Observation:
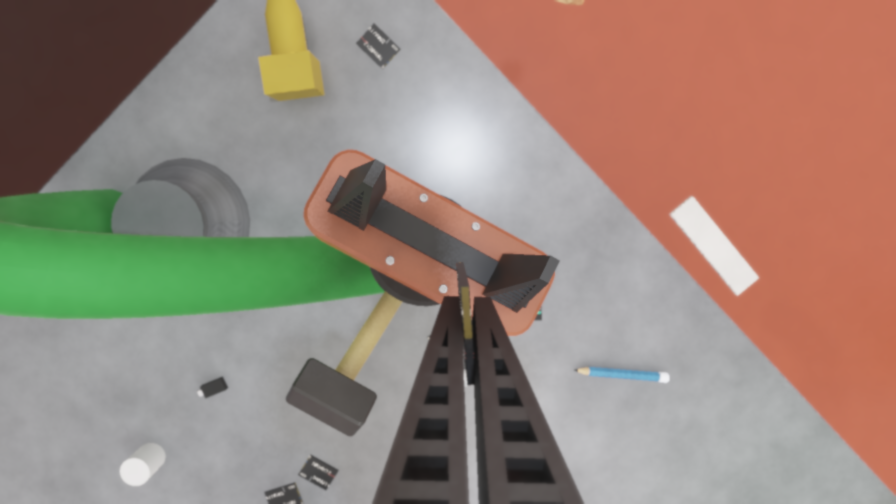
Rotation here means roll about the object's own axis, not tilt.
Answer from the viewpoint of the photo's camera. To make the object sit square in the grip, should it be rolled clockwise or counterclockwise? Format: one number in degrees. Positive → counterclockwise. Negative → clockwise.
-6

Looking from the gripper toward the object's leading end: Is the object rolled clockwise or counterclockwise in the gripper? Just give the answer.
counterclockwise

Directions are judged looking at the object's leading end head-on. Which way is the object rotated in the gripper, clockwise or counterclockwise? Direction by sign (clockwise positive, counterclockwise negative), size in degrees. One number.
6
